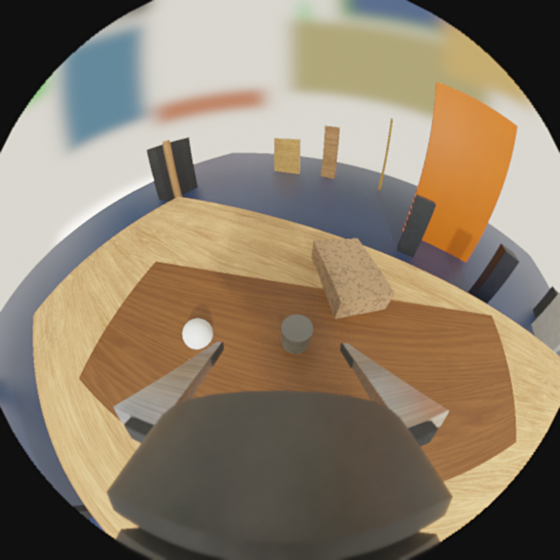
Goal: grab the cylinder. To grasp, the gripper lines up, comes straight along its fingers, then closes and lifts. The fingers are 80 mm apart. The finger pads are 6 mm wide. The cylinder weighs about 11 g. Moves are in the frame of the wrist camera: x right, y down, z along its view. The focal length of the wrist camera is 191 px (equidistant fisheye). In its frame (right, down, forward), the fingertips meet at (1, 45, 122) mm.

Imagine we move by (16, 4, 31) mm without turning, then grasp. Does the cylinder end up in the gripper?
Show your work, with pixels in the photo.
Open fingertips: (253, 338) and (347, 337)
Their height above the table: 14 mm
Way in: clear.
The fingers overlap it by 13 mm from their tips.
Width at the pads: 24 mm
Once gripped, the pads press on it about 15° from head-on.
Weight: about 11 g
Center of mass: (296, 334)
The pads can hold that.
Answer: Yes.

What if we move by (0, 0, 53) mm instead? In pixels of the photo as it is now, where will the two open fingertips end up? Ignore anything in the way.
(239, 327) and (323, 328)

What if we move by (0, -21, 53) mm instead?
(238, 305) and (324, 306)
